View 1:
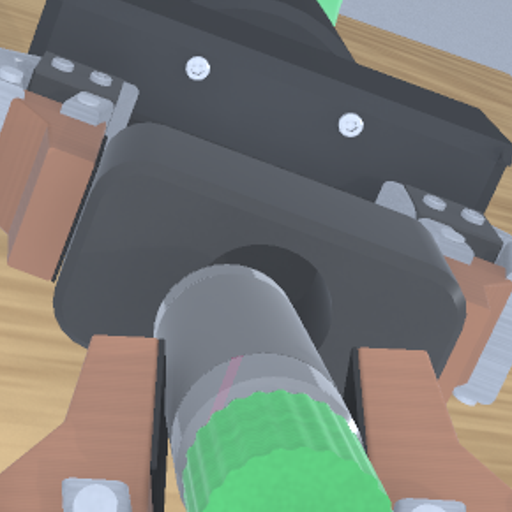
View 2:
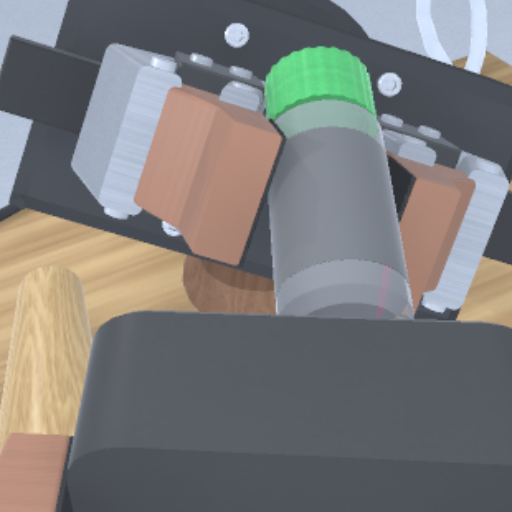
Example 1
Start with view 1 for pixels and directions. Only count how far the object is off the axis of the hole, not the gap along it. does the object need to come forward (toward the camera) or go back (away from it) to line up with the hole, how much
back, 2.0 mm
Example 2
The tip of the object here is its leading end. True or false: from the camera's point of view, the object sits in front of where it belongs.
True
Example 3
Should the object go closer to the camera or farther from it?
Farther
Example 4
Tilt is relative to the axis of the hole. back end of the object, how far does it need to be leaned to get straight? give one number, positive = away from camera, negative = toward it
+5°
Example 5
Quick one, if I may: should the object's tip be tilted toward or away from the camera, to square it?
Toward
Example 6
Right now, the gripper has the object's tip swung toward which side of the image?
Left
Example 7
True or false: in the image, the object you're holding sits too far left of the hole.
True
